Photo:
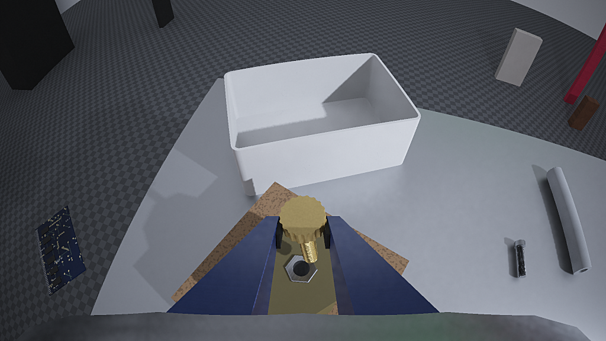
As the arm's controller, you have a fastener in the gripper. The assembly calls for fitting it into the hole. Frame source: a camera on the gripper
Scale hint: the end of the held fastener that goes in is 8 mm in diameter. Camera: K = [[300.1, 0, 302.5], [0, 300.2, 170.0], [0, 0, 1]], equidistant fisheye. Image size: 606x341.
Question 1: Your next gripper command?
Tilt the fastener's top 6° right and 3° to the near side, pivoting on its tip. Move the fastener 4.9 mm left and 4.1 mm to the near side. Then push it straight in.
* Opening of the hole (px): [301, 268]
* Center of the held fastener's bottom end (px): [310, 256]
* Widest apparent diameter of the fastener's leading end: 14 px
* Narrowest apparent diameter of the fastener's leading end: 13 px
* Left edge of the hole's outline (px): [292, 268]
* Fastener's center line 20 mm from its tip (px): [307, 240]
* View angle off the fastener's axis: 23°
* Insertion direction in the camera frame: [0.00, 0.59, 0.81]
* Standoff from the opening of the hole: 8.3 mm
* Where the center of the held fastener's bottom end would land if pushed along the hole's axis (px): [310, 261]
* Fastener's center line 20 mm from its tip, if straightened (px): [311, 242]
